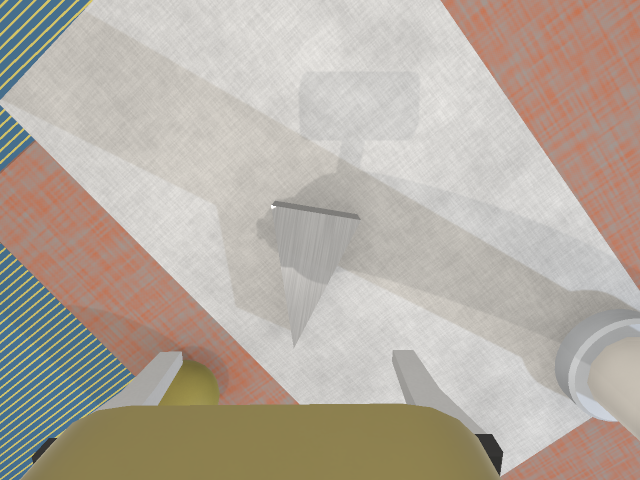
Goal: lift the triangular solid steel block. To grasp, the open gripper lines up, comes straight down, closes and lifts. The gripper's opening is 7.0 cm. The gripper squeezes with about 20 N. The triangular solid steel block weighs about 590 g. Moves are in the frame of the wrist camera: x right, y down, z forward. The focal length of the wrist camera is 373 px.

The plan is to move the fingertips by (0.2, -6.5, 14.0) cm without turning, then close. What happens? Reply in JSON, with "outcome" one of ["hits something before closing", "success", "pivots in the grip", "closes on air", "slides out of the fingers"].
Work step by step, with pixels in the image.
Open fingertips: (258, 203) and (356, 203)
Their height above the table: 0.9 cm
Way in: clear.
The fingers overlap it by 1.5 cm from their tips.
They meet a corner or a slope.
That's too steep for friction to hold.
Answer: {"outcome": "slides out of the fingers"}
